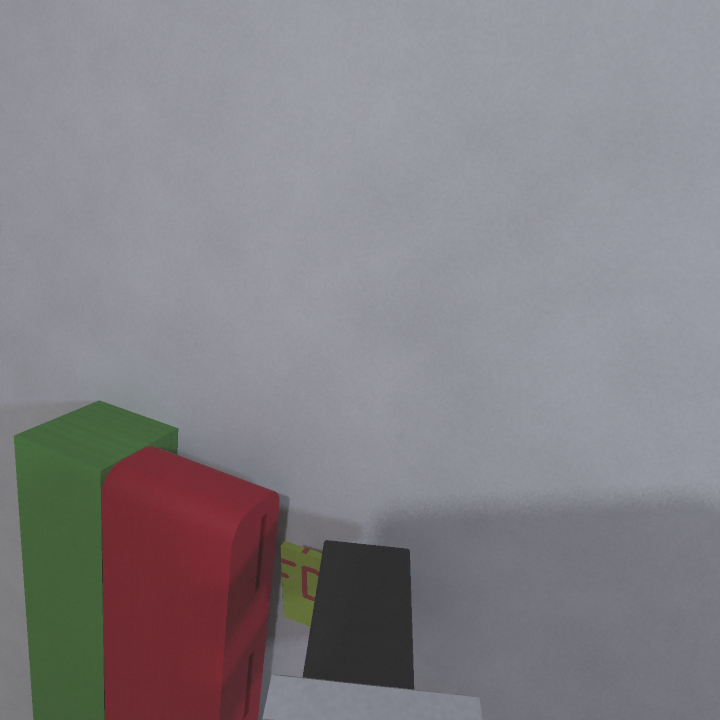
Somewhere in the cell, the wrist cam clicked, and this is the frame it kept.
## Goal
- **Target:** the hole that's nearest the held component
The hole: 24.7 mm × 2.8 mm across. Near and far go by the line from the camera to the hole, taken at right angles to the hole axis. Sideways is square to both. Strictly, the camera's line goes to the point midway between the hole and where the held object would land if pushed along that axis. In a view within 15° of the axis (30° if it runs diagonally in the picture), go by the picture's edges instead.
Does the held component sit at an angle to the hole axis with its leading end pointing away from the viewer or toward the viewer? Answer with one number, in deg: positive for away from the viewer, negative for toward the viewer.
4
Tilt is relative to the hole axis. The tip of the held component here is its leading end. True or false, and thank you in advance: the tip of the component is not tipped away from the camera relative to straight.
False
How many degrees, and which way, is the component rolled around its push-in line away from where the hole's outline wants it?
5° counterclockwise.
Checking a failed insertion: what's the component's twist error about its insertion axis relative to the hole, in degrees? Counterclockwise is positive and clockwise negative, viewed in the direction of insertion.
5°
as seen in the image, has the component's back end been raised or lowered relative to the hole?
it's been raised.
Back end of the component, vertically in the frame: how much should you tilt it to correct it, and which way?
4°, down
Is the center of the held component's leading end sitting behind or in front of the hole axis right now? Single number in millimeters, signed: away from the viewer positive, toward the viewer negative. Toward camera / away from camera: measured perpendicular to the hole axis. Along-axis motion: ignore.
3.3
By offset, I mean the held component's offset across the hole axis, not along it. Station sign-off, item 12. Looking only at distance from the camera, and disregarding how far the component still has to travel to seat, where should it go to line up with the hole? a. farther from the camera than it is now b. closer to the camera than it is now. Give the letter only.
b
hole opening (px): (260, 554)
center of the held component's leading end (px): (283, 579)
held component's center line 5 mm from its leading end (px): (300, 585)
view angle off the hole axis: 68 degrees
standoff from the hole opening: 7.6 mm
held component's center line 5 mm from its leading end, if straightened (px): (300, 586)
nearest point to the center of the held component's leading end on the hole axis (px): (285, 564)
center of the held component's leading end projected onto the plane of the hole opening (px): (259, 569)
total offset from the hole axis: 4.9 mm
